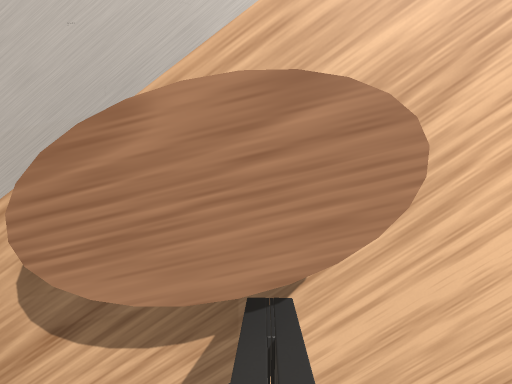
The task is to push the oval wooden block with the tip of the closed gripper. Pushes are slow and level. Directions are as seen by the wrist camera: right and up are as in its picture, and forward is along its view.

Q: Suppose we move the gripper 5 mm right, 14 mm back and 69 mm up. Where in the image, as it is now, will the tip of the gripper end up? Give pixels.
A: (290, 89)

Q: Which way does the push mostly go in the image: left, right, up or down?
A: up

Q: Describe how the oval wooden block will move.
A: It slides, and turns counterclockwise by about 50° (seen from above).
